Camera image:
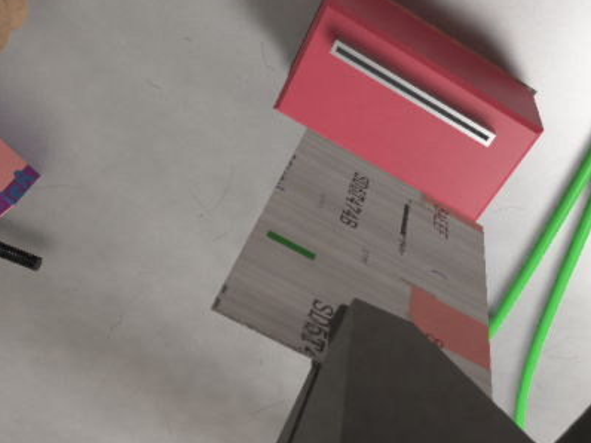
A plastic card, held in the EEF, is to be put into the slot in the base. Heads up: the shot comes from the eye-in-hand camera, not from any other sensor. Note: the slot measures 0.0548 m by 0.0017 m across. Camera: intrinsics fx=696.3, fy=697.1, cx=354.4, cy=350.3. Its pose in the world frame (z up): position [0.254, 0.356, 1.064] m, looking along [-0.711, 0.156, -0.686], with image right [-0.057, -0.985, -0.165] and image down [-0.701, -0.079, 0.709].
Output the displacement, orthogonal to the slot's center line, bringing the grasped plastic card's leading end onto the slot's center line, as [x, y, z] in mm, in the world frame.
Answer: [7.5, -3.3, -1.2]
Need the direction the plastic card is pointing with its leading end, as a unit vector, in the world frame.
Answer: [-0.16, 0.05, -0.99]
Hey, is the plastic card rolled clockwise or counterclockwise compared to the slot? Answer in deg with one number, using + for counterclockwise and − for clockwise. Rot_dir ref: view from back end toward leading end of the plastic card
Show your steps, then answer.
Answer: Across its leading end, its midline runs from [311, 131] to [478, 225]
Matched to the slot, that would run from [312, 130] to [477, 226]
So it's rolled about 1° counterclockwise
Final answer: 1
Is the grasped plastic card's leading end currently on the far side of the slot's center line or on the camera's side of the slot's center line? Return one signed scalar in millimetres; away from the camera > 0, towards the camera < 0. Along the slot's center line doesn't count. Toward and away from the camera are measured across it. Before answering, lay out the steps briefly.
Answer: Leading end at [396, 179], slot at [414, 95]
Gap along the axis ≈ 44.5 mm
Pushed straight in, it lands at [403, 119]
Its miss has a component of 25.2 px away from the camera
Scale that way ≈ 3.21 px/mm
Offset = 25.2 / 3.21 = 7.9 mm
Final answer: 7.9
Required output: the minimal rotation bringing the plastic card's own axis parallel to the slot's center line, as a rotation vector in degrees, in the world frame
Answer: [1, -2, 0]
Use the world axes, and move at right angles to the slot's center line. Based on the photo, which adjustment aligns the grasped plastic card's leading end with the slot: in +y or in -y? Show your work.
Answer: Move right ≈ 2.6 mm, along [-0.10, -0.99, -0.06]
Move away from the camera ≈ -7.9 mm, along [-0.99, 0.09, 0.13]
y: 2.6 × -0.99 + -7.9 × 0.09 = -3.3 mm
Final answer: -y
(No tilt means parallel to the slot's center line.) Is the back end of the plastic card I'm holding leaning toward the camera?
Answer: Yes.
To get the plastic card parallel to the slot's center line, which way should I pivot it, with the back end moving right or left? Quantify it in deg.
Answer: 2° right
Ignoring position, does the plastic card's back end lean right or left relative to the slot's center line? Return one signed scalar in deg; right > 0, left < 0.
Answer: -2
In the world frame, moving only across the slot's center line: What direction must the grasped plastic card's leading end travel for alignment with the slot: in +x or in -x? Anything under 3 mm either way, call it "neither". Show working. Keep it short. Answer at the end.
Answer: Move right ≈ 2.6 mm, along [-0.10, -0.99, -0.06]
Move away from the camera ≈ -7.9 mm, along [-0.99, 0.09, 0.13]
x: 2.6 × -0.1 + -7.9 × -0.99 = 7.6 mm
Final answer: +x
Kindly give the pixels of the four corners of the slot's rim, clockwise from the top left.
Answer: [339, 47], [488, 136], [485, 140], [337, 52]
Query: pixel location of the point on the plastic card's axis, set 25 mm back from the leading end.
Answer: [389, 220]
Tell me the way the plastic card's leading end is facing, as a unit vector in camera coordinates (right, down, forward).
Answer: [0.12, -0.59, 0.80]
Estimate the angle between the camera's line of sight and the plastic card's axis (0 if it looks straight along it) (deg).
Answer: 23
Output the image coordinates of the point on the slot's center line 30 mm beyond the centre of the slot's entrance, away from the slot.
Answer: [411, 131]
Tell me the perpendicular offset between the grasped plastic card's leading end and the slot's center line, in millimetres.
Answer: 8.3
